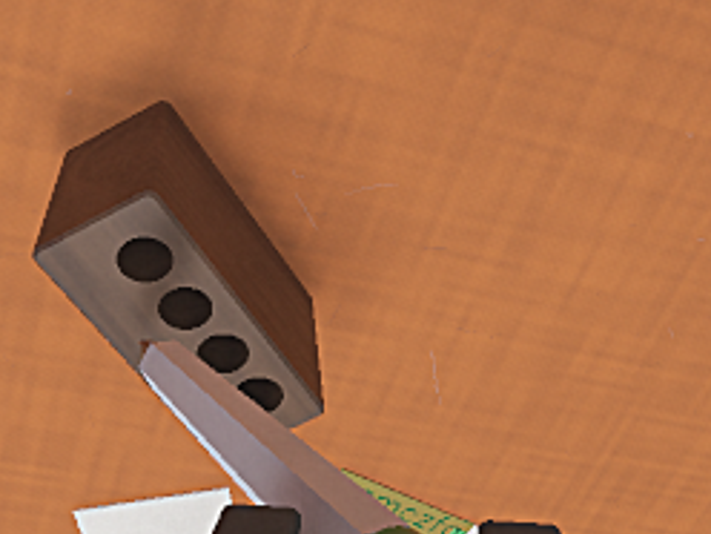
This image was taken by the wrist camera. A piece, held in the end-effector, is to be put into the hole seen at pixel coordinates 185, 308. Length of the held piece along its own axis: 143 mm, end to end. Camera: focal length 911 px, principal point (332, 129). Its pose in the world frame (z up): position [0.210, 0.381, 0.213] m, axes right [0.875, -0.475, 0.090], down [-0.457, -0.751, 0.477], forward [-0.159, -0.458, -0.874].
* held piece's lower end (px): (141, 342)
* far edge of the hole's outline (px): (182, 329)
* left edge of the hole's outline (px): (157, 306)
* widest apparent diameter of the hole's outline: 55 px
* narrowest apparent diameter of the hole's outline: 43 px
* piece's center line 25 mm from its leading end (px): (165, 365)
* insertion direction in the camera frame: [-0.09, -0.48, 0.87]
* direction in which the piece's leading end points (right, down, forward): [-0.39, 0.03, 0.92]
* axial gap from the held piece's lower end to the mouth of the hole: 0.36 cm
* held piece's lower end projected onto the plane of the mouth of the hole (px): (143, 332)
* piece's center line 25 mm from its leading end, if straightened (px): (130, 424)

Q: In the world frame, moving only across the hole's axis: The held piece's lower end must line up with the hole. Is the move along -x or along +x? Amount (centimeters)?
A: 1.21 cm +x

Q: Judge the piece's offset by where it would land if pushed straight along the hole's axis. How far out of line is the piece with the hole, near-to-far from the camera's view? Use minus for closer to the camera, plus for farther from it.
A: +8.0 mm

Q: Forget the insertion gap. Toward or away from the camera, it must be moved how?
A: Toward the camera

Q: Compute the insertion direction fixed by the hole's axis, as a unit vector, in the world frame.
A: [0.00, 0.00, -1.00]

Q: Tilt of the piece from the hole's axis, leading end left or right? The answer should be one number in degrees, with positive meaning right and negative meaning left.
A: -13

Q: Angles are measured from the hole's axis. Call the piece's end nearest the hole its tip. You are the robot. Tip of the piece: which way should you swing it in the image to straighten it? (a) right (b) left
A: a

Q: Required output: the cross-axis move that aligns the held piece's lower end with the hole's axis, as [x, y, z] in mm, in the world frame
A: [12.1, 0.6, 0.0]

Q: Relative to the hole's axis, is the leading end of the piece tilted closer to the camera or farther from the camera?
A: farther

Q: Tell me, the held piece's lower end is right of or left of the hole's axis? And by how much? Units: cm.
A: 0.91 cm left

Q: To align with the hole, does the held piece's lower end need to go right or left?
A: right
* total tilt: 34 degrees
